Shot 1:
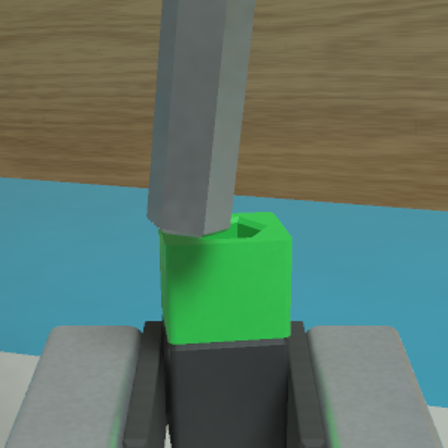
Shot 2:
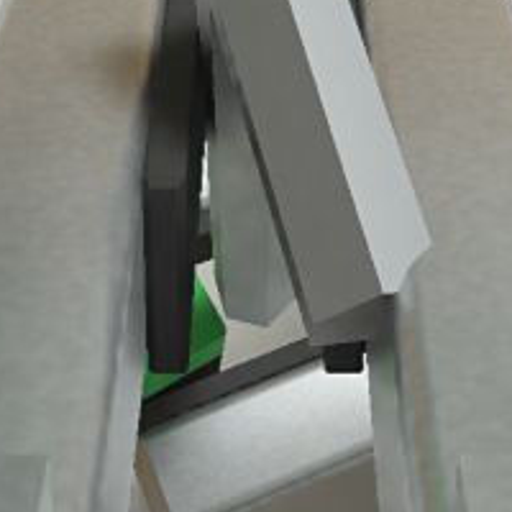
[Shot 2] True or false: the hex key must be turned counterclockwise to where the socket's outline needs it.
True
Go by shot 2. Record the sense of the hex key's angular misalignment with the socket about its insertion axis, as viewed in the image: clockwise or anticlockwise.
clockwise
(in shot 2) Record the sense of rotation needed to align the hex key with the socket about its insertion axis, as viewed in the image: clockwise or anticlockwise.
anticlockwise
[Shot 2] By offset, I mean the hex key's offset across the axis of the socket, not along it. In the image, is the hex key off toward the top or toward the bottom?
Top
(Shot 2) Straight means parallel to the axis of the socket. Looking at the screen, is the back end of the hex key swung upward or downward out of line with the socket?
upward
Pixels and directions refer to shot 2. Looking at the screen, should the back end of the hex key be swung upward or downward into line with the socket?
downward
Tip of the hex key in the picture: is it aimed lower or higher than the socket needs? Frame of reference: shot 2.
lower
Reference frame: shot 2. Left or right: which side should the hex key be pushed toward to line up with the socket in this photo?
left
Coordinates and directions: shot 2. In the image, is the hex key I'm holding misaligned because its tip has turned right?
Yes
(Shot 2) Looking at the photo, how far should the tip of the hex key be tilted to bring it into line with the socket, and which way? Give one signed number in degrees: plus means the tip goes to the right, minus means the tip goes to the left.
-3°
